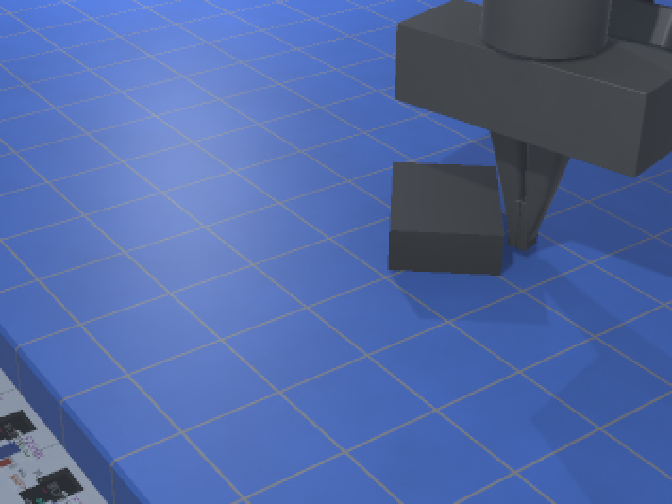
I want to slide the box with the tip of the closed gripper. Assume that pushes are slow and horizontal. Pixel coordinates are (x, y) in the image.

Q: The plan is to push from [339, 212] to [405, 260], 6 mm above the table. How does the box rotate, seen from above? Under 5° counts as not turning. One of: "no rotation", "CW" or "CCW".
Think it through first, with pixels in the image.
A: In the image, it goes mostly right.
The center of mass is at [444, 215]. Projected to the push's height, it's at [443, 226].
The push's line passes below the center of mass.
Pushing right, below the center of mass, turns it counterclockwise.
Answer: CCW
